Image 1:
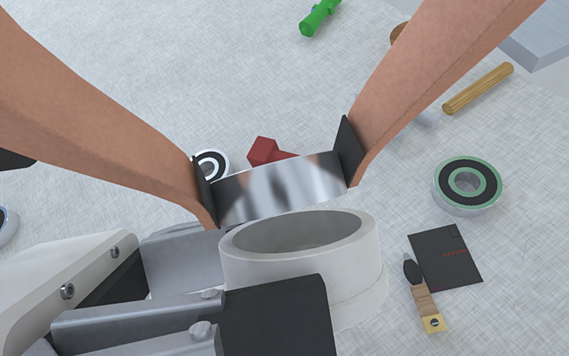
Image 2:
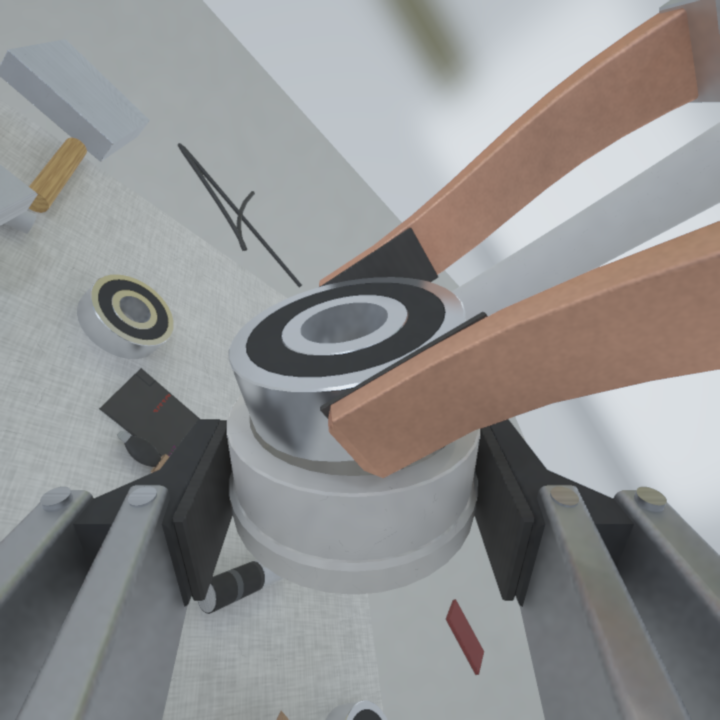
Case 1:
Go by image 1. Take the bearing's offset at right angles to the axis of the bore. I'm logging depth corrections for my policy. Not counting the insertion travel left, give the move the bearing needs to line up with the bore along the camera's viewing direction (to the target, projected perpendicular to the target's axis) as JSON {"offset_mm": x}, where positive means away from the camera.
{"offset_mm": 1.0}

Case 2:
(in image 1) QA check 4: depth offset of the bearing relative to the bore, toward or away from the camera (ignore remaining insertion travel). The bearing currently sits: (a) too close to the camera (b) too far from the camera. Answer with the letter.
a

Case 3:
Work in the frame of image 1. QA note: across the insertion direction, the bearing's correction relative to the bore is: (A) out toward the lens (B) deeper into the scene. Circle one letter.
B

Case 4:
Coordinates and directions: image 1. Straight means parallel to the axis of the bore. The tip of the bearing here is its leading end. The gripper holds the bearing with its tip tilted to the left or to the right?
The tip is tilted to the right.

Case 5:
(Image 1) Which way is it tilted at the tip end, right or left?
right

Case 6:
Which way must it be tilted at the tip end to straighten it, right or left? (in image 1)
left

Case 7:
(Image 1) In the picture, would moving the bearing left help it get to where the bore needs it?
No

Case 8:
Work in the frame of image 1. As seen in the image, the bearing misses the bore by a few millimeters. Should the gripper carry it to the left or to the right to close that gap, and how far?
To the right, 3.1 mm

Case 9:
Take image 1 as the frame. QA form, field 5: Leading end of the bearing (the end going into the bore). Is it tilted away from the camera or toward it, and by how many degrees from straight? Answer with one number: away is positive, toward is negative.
-10°
